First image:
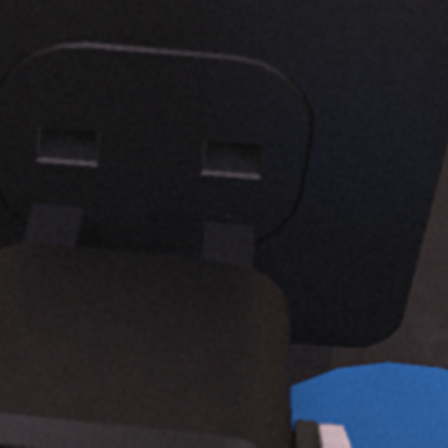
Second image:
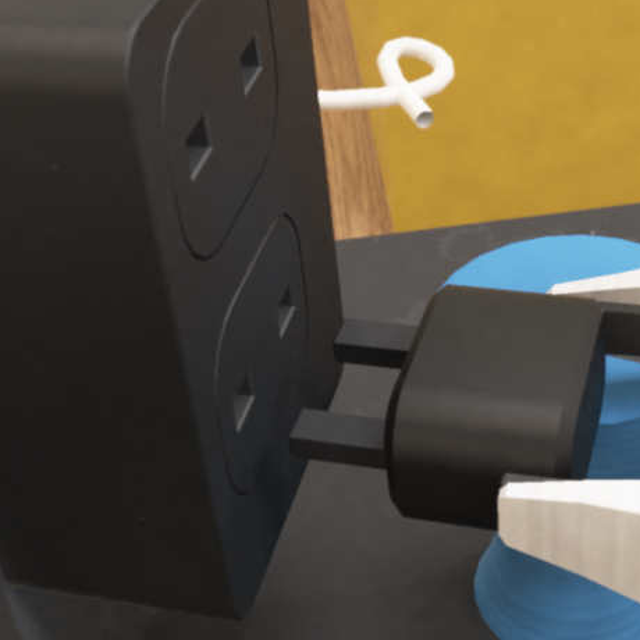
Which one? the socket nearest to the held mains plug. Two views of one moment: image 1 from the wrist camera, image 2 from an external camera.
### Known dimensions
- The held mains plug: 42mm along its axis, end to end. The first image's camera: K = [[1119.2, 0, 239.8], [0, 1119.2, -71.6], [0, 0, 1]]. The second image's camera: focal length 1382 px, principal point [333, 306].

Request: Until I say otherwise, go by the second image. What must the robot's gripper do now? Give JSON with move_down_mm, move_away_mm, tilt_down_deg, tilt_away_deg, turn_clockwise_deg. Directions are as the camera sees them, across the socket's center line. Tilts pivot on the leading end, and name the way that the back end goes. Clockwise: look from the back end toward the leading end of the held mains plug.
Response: {"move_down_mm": -4.1, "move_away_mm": -3.4, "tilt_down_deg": -1, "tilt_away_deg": 2, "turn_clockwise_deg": 0}
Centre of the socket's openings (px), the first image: [151, 153]
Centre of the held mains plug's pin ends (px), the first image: [143, 224]
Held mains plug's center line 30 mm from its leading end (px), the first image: [114, 421]
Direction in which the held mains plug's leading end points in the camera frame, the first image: [0.02, -0.46, 0.89]
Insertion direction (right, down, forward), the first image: [-0.02, -0.48, 0.88]
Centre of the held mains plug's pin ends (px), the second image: [317, 384]
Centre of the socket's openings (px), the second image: [265, 352]
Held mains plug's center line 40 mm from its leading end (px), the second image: [578, 416]
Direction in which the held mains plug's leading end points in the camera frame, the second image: [-0.95, -0.10, 0.30]
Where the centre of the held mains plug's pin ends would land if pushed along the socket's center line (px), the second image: [269, 379]
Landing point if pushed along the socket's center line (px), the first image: [146, 183]
